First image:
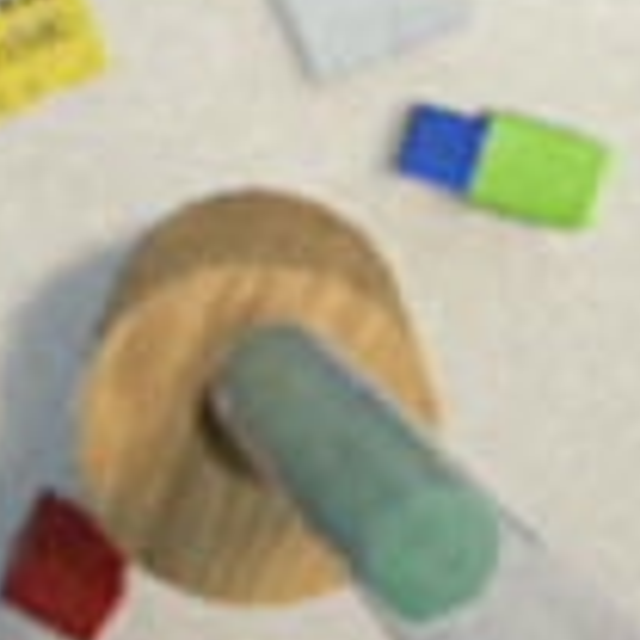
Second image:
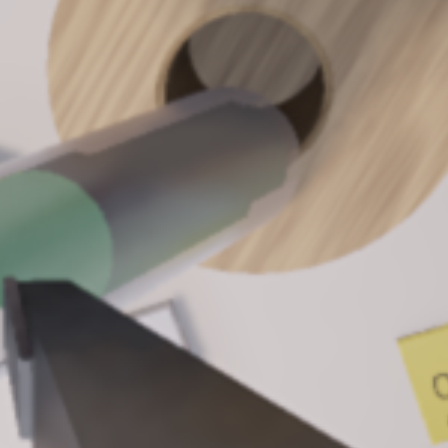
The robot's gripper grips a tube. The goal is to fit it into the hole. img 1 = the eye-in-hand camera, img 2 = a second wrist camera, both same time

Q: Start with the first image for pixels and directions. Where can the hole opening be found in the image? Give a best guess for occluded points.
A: [267, 422]
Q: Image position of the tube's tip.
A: [272, 374]
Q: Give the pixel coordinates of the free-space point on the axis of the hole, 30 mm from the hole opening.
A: [271, 493]
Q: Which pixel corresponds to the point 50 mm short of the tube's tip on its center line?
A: [378, 493]
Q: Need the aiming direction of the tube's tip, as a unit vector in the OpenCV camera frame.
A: [-0.49, -0.32, 0.81]
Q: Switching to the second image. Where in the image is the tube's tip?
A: [229, 160]
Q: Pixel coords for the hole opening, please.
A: [243, 92]
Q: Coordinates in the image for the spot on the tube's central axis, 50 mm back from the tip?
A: [103, 219]
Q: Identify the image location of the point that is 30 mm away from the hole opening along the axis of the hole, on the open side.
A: [233, 129]
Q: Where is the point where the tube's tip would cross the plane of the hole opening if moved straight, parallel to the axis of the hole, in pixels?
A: [230, 156]
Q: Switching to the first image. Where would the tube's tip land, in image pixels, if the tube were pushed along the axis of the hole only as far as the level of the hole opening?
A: [272, 368]
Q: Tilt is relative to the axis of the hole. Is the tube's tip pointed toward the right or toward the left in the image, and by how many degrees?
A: Toward the left, 16.4°
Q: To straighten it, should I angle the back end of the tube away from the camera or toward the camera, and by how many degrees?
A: Toward the camera, 1.7 degrees
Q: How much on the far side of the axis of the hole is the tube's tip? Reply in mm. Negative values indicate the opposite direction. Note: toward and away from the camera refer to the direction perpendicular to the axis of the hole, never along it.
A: -10.0
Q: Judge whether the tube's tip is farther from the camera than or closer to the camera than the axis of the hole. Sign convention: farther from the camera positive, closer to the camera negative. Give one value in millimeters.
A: -10.0
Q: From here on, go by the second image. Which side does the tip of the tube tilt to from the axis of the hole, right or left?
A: Right
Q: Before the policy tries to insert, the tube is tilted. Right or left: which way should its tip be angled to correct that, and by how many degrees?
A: Left, 16.4 degrees
